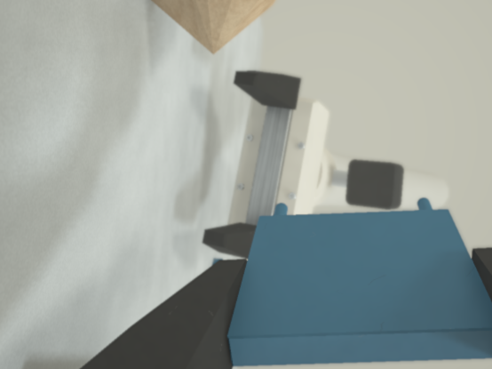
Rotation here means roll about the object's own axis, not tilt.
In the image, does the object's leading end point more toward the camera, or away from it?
away

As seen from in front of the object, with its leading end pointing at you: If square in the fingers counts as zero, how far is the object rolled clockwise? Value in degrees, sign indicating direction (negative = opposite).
-2

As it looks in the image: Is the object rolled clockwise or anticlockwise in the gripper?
clockwise
